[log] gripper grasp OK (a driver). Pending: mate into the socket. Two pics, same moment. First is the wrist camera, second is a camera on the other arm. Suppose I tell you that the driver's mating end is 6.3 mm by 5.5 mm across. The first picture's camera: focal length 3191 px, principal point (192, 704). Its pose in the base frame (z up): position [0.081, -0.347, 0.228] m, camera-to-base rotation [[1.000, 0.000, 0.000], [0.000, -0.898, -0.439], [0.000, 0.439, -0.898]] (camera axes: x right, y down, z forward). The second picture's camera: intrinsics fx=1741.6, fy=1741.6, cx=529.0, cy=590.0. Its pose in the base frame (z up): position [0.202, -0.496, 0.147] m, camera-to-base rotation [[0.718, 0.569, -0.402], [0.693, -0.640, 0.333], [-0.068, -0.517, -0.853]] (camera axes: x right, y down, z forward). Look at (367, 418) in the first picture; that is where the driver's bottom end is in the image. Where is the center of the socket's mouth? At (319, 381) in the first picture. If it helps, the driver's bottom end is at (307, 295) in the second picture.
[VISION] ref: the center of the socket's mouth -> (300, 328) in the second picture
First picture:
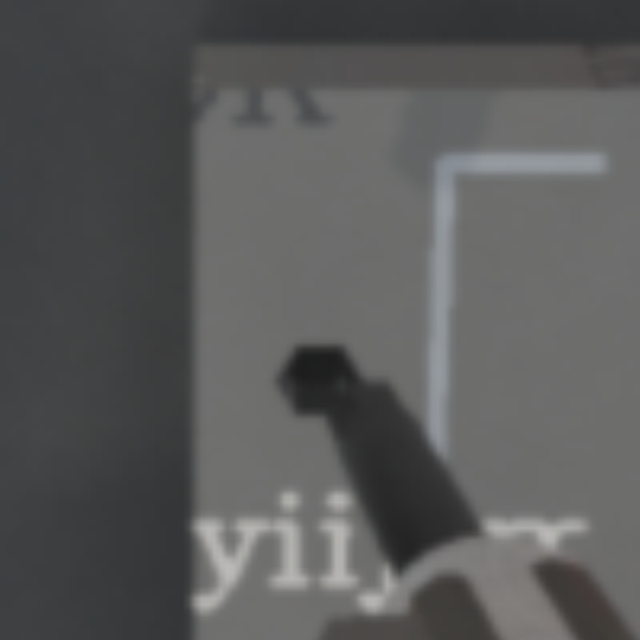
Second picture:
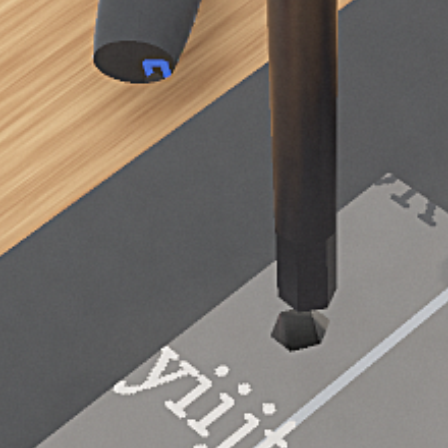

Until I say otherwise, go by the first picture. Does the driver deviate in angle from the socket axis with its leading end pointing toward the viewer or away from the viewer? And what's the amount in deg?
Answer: away, 10 degrees

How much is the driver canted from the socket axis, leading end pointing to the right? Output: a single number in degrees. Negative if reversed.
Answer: -4

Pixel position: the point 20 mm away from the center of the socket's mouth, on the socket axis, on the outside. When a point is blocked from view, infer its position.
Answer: (329, 480)

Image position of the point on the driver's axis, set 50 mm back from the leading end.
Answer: (450, 577)

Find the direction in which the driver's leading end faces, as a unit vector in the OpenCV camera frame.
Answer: [-0.04, -0.27, 0.96]

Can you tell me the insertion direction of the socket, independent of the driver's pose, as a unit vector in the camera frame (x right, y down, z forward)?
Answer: [0.00, -0.44, 0.90]

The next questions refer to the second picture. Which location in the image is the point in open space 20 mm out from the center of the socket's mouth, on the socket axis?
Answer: (264, 199)

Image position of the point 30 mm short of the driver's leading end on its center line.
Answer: (303, 55)

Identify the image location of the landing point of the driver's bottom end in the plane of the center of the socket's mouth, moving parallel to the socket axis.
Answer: (320, 343)

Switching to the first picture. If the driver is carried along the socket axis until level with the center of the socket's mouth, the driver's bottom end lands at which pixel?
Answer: (362, 380)

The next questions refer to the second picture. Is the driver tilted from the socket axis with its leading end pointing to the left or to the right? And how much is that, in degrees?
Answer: left, 10 degrees
